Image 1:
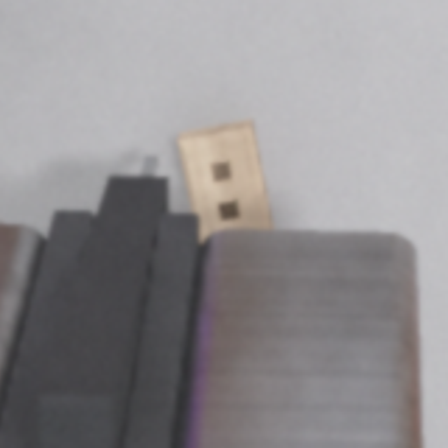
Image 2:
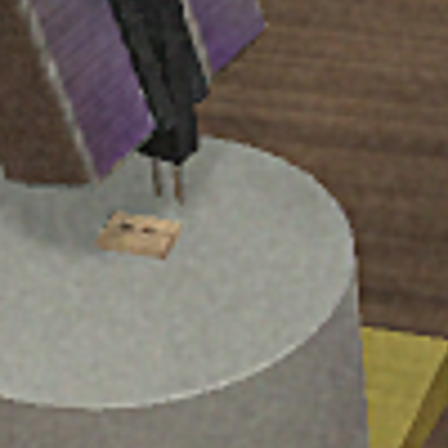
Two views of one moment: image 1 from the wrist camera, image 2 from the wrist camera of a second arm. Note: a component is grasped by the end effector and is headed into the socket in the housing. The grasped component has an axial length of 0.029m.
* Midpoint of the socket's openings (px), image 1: (224, 192)
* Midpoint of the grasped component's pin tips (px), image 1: (151, 181)
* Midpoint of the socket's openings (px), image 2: (138, 227)
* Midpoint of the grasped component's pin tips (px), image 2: (171, 197)
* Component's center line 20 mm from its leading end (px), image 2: (148, 28)
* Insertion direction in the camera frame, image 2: [0.01, 0.75, 0.66]
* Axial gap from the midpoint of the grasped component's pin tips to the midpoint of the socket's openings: 1.3 mm
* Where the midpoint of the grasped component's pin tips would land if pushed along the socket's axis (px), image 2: (172, 207)
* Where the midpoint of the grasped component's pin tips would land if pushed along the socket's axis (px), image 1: (153, 172)
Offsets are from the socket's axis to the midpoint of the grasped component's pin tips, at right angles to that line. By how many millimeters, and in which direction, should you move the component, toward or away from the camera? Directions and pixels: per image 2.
2.8 mm toward the camera
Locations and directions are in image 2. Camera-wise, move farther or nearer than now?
Nearer
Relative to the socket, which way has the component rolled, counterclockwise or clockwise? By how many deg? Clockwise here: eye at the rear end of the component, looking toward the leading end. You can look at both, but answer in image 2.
Clockwise, 12.2°
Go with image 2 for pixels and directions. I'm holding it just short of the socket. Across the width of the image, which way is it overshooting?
To the right.
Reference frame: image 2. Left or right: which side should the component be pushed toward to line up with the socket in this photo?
left
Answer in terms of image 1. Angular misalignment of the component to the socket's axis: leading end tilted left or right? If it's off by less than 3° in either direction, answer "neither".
neither
